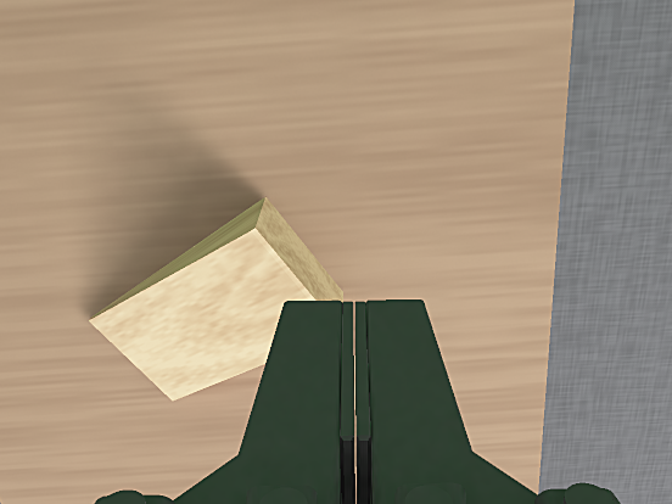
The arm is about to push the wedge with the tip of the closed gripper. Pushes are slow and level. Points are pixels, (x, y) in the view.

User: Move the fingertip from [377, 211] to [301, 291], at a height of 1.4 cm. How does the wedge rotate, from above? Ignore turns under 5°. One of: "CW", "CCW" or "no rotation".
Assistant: CW
